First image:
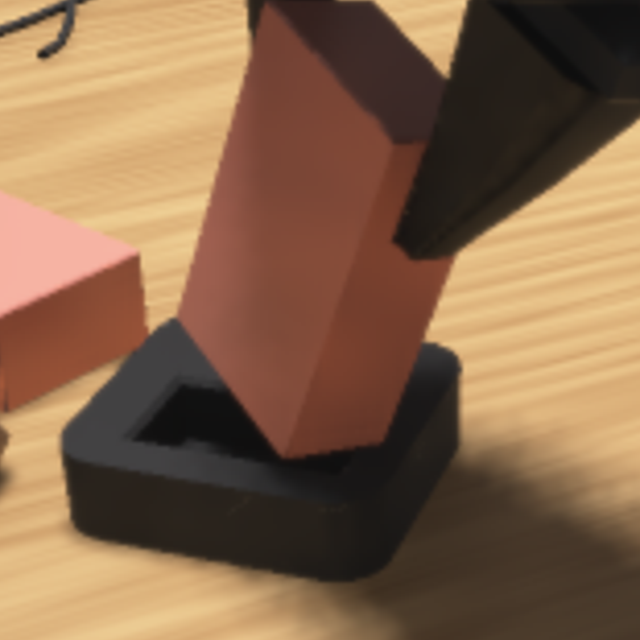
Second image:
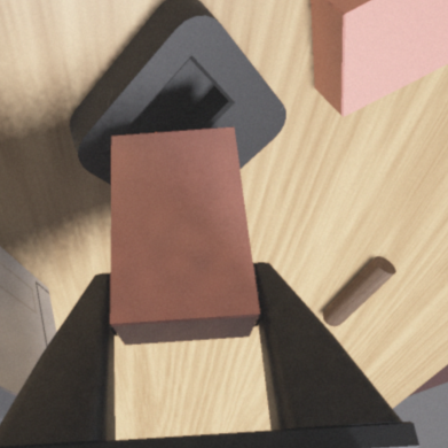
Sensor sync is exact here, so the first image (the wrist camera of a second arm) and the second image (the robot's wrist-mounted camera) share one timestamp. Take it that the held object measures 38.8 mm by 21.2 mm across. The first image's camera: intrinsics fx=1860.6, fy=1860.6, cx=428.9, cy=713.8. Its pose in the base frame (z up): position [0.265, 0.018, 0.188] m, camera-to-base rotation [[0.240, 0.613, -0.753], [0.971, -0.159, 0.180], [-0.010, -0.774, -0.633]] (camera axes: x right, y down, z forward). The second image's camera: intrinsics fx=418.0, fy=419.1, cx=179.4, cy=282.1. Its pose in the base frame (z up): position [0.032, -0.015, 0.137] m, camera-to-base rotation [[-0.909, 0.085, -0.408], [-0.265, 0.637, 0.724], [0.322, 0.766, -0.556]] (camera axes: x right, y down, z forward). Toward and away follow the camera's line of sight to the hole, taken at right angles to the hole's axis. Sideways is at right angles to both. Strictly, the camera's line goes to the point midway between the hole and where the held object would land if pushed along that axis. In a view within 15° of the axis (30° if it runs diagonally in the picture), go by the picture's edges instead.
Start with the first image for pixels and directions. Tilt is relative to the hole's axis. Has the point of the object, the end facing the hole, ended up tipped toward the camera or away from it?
Away from it
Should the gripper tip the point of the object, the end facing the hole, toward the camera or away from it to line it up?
Toward the camera
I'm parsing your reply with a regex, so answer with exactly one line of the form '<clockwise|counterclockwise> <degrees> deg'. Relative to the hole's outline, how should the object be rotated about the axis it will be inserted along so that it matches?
counterclockwise 37 deg
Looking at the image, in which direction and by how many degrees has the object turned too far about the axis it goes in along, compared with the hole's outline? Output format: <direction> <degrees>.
clockwise 37
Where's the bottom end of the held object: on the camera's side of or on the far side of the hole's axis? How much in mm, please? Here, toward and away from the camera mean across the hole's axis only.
1.2 mm to the far side
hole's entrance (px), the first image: (256, 423)
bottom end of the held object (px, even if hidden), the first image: (277, 381)
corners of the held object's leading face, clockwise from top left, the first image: (179, 321), (272, 310), (377, 443), (283, 458)
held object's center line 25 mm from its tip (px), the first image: (316, 266)
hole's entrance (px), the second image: (169, 128)
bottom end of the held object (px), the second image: (174, 152)
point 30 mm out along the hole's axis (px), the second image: (199, 184)
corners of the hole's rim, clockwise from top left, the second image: (191, 60), (230, 103), (151, 182), (107, 153)
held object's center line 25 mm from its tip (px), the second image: (178, 216)
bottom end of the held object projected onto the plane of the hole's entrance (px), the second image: (167, 140)
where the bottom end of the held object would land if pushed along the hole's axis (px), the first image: (280, 418)
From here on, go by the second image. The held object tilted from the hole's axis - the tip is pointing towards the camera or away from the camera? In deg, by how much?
7° towards
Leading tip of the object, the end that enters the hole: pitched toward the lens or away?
Toward the lens
